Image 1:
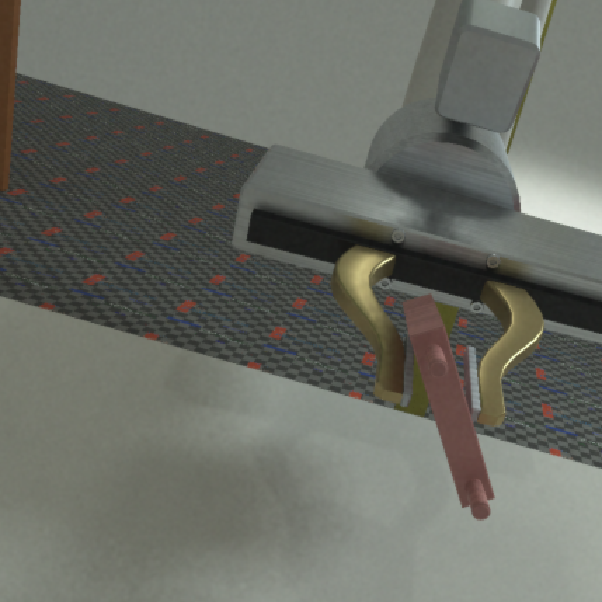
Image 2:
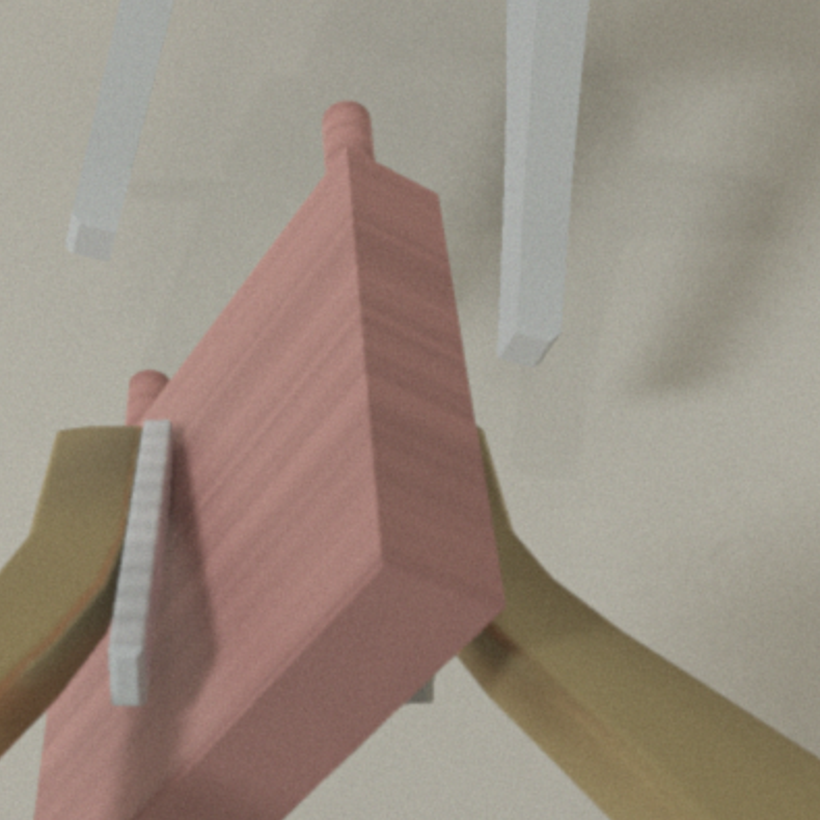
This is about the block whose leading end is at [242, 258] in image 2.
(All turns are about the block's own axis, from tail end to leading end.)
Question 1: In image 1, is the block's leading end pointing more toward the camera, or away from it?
toward
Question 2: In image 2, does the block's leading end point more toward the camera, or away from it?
away
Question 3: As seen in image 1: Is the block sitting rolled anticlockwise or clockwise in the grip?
anticlockwise
